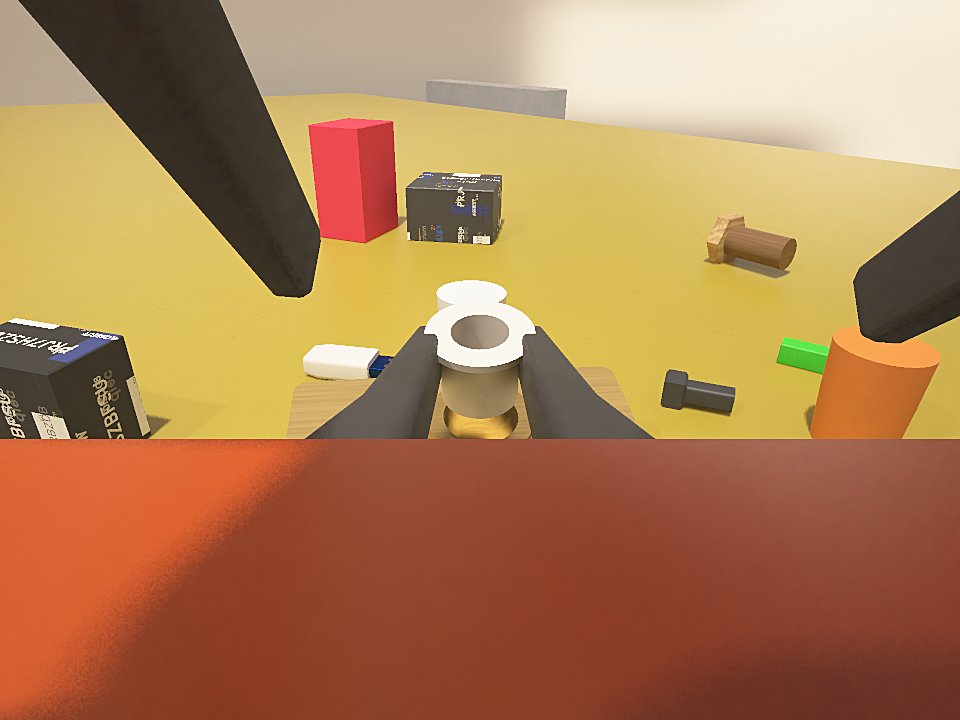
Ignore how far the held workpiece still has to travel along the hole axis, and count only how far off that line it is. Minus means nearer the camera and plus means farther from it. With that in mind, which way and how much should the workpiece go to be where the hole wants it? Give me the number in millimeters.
+1 mm
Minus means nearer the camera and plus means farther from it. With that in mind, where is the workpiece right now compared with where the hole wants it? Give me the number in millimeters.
-1 mm
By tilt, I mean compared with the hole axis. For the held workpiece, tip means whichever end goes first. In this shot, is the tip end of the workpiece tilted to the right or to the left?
It's tilted to the right.
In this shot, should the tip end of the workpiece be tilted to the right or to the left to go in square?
It should be tilted to the left.
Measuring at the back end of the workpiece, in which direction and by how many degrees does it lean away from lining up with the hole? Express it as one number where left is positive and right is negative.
+2°
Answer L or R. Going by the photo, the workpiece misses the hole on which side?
L
